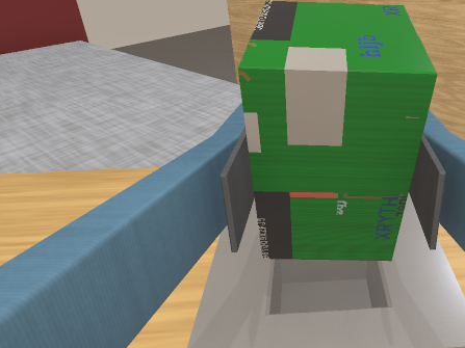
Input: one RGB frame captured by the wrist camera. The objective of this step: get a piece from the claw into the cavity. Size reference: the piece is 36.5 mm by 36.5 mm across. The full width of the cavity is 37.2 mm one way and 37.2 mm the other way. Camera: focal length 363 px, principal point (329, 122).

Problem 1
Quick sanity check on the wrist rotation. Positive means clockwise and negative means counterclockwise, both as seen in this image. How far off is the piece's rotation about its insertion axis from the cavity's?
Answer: 3°
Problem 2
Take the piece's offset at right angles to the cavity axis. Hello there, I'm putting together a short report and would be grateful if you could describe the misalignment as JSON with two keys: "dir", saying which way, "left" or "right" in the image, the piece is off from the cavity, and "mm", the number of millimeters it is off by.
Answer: {"dir": "right", "mm": 1}
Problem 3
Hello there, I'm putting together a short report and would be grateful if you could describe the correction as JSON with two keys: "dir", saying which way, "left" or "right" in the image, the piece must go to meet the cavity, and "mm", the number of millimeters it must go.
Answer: {"dir": "left", "mm": 1}
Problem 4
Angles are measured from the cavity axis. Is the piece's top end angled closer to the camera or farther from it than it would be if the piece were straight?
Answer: It's angled closer to the camera.
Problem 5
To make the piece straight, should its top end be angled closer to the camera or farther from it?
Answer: It should be angled farther from the camera.
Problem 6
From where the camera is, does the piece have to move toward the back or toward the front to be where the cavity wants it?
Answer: back
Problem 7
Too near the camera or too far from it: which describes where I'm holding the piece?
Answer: Too near the camera.
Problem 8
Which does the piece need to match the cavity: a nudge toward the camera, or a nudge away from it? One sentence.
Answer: It needs a nudge away from the camera.
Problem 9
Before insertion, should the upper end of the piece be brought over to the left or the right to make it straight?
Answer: left
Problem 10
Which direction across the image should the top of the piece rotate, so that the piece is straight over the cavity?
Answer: Left
